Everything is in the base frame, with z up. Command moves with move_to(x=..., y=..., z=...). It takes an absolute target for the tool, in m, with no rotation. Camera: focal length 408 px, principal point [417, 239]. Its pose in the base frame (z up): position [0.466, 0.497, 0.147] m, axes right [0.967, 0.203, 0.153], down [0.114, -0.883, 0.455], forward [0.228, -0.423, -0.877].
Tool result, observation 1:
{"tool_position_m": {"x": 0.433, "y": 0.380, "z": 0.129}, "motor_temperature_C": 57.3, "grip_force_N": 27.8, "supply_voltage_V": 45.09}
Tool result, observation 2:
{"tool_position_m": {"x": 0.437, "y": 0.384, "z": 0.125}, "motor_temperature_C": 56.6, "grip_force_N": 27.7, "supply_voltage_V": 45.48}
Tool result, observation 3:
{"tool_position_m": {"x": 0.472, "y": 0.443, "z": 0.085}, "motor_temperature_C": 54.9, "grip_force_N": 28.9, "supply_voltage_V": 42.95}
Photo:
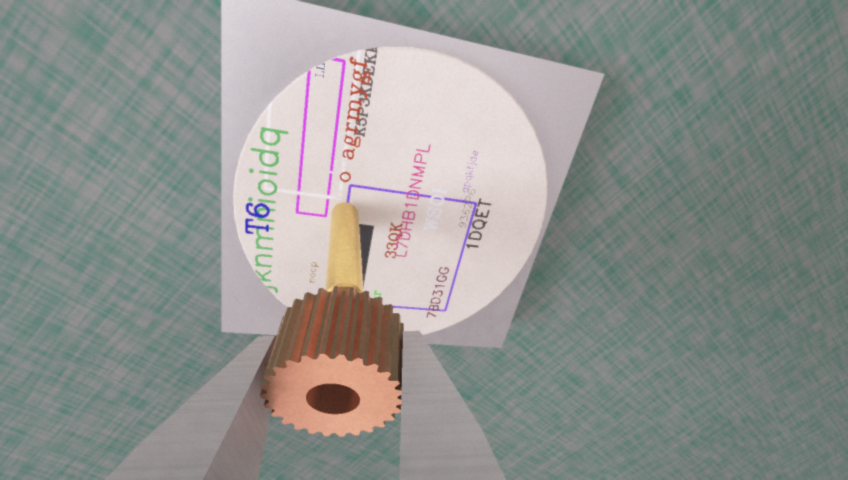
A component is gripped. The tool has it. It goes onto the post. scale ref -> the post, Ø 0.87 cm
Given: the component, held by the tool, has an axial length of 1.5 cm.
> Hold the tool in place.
move_to(x=0.472, y=0.443, z=0.085)

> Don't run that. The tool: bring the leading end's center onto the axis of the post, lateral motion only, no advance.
move_to(x=0.472, y=0.443, z=0.085)

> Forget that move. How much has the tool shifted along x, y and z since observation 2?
{"x": 0.035, "y": 0.059, "z": -0.040}
